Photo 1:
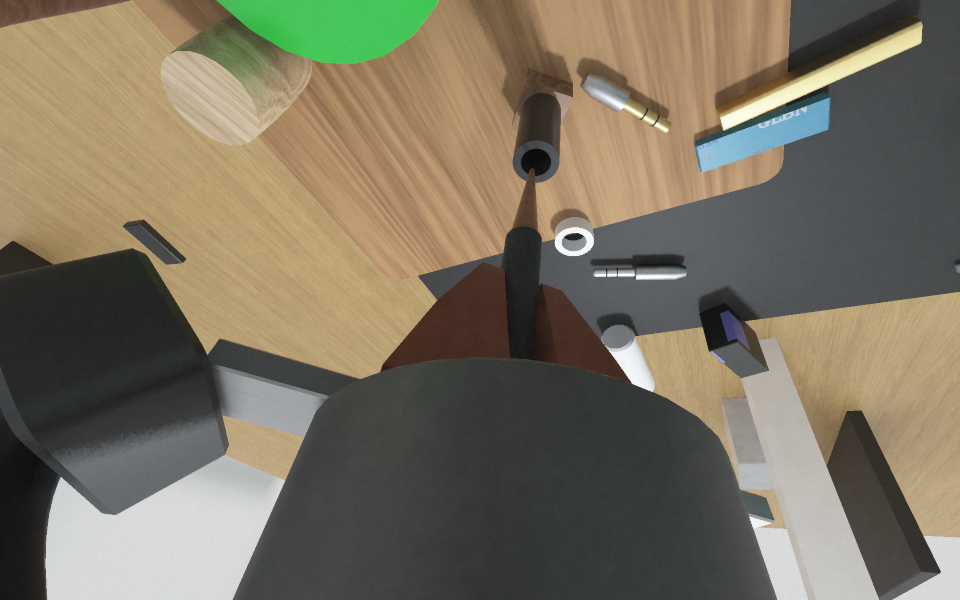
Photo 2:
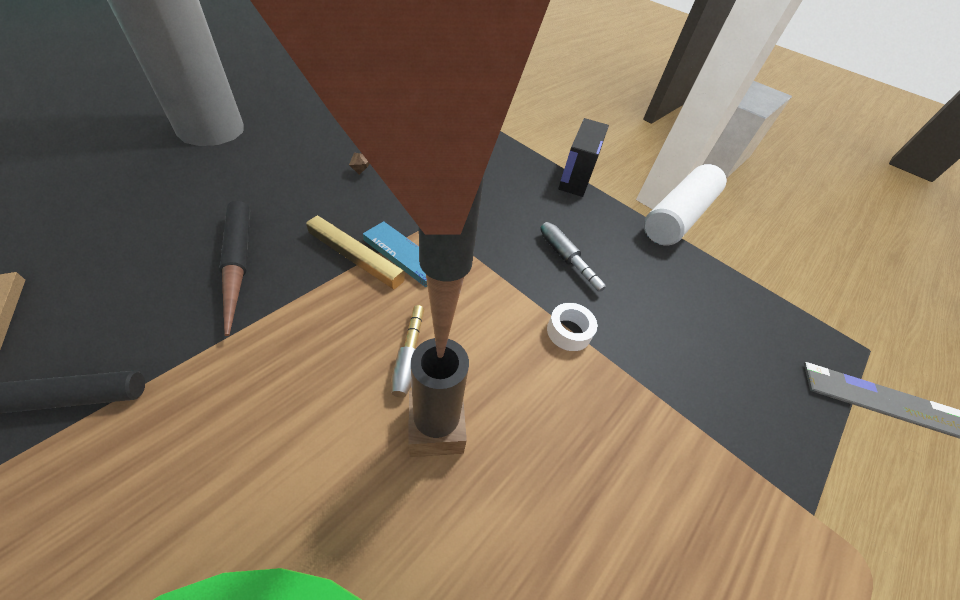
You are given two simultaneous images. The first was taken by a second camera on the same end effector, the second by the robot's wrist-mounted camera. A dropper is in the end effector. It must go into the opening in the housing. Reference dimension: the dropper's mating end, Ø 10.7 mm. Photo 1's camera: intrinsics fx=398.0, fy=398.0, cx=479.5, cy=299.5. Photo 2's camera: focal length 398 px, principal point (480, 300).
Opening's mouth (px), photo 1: (535, 162)
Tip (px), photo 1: (532, 170)
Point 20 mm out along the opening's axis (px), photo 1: (533, 189)
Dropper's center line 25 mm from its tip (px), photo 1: (527, 205)
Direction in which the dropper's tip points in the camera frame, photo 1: [0.15, -0.76, 0.63]
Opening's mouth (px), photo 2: (440, 362)
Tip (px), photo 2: (440, 354)
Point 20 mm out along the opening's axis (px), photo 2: (441, 330)
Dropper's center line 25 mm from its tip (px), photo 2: (443, 310)
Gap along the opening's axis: 7.2 mm
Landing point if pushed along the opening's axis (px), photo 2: (439, 365)
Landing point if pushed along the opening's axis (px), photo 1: (533, 161)
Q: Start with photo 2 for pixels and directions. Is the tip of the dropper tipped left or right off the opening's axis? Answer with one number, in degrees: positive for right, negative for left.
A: 0
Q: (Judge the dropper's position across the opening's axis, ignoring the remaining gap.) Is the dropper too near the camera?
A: Yes
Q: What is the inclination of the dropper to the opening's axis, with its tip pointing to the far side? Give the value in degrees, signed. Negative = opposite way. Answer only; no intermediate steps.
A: 0
